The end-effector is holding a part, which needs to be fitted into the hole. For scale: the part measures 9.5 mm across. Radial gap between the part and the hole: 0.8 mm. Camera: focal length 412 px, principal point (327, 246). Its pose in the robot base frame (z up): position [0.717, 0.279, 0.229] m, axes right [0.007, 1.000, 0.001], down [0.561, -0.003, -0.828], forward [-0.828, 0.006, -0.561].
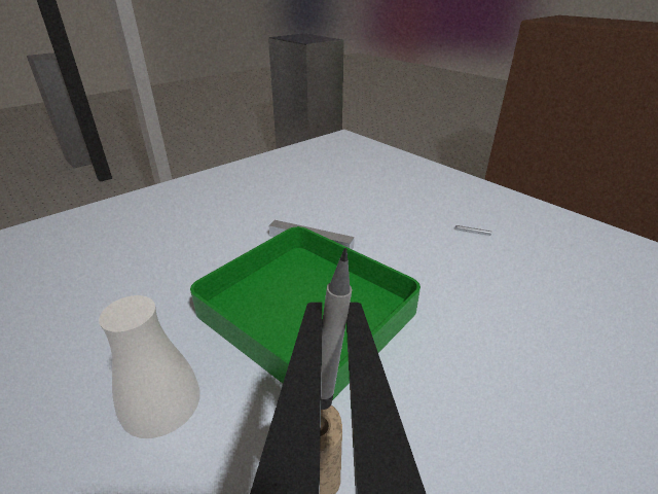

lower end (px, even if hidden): (321, 402)
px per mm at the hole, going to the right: 2.1
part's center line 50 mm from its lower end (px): (333, 324)
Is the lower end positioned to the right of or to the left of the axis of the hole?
right
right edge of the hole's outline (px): (328, 424)
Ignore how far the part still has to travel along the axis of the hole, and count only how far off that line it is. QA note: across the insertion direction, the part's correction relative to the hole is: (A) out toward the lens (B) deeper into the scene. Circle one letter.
A
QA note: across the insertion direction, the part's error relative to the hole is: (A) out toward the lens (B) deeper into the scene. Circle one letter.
B
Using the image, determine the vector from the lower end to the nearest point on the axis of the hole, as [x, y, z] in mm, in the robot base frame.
[3.3, -2.3, 0.0]
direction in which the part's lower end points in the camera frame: [-0.10, 0.82, 0.56]
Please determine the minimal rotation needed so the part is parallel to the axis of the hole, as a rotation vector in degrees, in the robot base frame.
[6, 0, 0]
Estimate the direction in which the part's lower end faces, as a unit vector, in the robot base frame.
[0.00, -0.10, -0.99]
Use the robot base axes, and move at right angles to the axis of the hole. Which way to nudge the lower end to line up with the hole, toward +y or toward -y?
-y
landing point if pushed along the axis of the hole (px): (322, 418)
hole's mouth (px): (317, 424)
